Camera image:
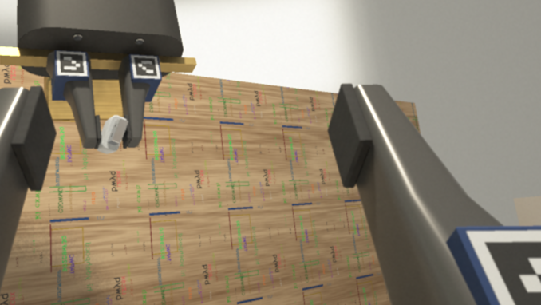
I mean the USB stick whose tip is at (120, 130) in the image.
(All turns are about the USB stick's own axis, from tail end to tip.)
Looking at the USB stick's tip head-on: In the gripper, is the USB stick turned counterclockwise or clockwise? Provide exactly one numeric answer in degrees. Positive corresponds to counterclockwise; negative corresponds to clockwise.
-22
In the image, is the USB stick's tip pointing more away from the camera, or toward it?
Toward
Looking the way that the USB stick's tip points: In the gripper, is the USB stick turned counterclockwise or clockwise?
Counterclockwise
